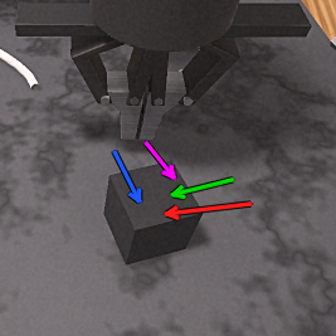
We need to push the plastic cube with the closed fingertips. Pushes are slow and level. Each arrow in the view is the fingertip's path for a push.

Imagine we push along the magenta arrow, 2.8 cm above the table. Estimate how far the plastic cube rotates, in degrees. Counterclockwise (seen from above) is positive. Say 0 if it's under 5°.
-28
